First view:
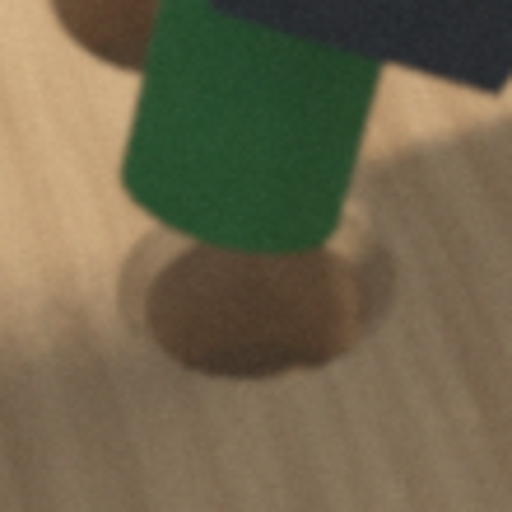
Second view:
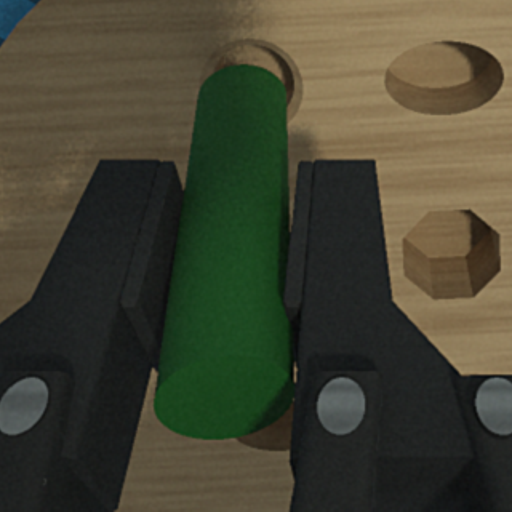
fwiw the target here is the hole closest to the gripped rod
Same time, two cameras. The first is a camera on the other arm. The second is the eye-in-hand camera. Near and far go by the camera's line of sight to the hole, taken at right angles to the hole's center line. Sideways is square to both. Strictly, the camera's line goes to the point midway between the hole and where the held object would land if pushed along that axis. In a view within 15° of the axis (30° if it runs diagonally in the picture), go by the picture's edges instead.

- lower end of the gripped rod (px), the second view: (242, 99)
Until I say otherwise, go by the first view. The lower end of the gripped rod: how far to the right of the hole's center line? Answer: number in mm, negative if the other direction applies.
-1.5
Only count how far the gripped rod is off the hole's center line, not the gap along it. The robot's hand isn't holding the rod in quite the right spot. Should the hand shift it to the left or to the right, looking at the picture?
It should shift it to the right.
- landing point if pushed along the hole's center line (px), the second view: (251, 80)
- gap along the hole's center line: 7.8 mm
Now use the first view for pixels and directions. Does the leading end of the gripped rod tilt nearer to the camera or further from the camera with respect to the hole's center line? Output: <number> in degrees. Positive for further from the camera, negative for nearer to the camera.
-11
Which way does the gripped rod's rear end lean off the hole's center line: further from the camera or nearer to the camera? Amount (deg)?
further, 11°
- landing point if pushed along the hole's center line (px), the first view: (233, 287)
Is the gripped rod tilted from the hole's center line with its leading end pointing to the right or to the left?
left
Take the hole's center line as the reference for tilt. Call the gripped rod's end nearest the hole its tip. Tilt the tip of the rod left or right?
Right
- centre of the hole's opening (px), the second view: (251, 88)
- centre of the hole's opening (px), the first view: (256, 284)
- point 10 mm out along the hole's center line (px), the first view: (252, 165)
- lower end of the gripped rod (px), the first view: (230, 195)
